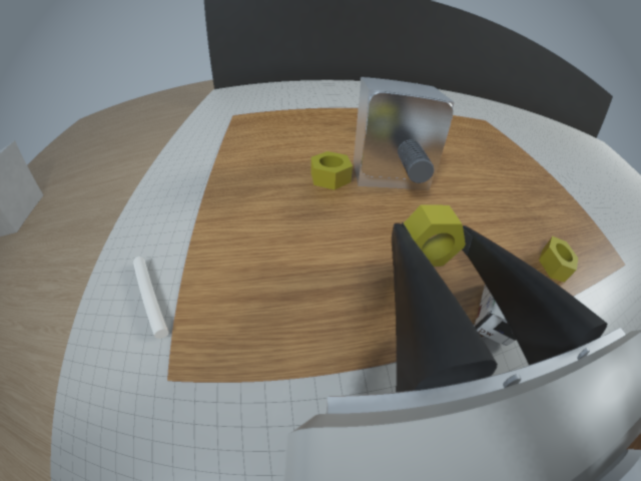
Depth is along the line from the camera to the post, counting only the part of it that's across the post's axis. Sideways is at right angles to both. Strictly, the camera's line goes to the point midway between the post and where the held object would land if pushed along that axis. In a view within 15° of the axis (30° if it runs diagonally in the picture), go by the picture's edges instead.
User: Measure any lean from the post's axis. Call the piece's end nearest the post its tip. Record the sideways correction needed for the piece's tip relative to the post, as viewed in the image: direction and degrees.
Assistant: Right, 6°

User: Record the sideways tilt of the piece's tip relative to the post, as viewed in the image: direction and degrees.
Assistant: Left, 6°

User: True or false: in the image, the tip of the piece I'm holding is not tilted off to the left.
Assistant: False

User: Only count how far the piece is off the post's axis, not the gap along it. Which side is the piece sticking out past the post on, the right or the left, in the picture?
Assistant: left

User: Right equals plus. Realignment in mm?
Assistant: 10.8 mm

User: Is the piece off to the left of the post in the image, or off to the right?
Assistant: It's off to the left.

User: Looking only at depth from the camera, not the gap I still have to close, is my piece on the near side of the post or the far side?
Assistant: It's on the far side.

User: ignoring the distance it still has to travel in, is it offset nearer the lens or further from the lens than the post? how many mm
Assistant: further from the lens, 6.6 mm
